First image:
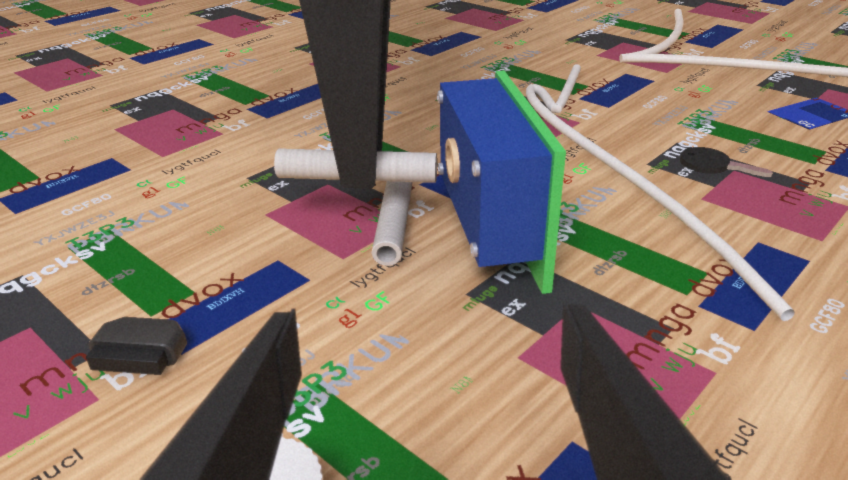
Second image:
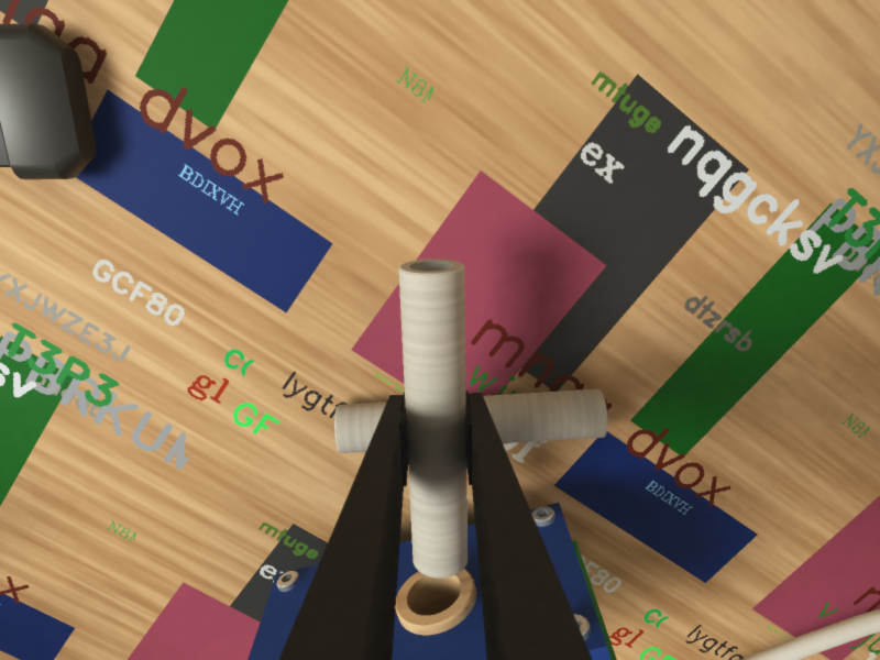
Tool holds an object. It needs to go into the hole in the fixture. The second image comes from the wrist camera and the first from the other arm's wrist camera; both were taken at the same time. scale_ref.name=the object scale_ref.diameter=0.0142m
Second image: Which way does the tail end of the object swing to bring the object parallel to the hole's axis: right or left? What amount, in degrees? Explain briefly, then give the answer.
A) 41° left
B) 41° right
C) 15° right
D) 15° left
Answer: Tip at (440, 558)
50 mm back along its center line: (435, 381)
If it were straight, that would be at (378, 389)
The difference has a component of 55.1 px right
At about 4.34 px/mm, that's 55.1 / 4.34 = 12.7 mm
Its tail end leans asin(12.7 / 50) = 15° that way, so its tip points left
Final answer: D
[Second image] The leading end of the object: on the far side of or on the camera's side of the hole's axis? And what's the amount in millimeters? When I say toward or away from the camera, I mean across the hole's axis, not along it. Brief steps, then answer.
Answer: The second image: tip at (440, 558), hole at (433, 592)
The first image: tip at (436, 167), hole at (449, 160)
Let g be the gap along the axis, d the offset away from the second image's camera, and s the offset to the right in the second image
s ≈ 4.6 mm
In the second image it looks 6.9 mm out along the axis: 0.76 g + 0.65 d - 0.01 s = 6.9
In the first image it looks 2.7 mm across the axis (down is positive): 0.97 d - 0.24 s = 2.7
Solving: g = 5.8 mm, d = 3.9 mm
Final answer: far side, 3.9 mm
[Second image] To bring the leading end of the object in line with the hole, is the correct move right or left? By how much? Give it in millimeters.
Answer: left, 4.6 mm
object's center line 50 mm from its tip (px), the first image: (333, 164)
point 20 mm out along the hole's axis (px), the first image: (407, 164)
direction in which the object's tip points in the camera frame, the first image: [1.00, 0.04, -0.08]
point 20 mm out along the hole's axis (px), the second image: (410, 529)
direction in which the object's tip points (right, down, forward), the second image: [0.03, 0.94, 0.34]
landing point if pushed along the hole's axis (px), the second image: (446, 575)
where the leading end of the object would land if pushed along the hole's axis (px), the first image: (447, 166)
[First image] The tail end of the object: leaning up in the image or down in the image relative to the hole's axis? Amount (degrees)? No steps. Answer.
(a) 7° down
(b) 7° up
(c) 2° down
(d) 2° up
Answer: b
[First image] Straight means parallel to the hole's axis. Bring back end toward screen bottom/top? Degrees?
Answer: Toward screen bottom, 7°
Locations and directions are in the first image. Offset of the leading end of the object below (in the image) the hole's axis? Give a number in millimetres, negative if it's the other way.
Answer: 2.7
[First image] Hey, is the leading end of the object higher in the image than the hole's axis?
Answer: no
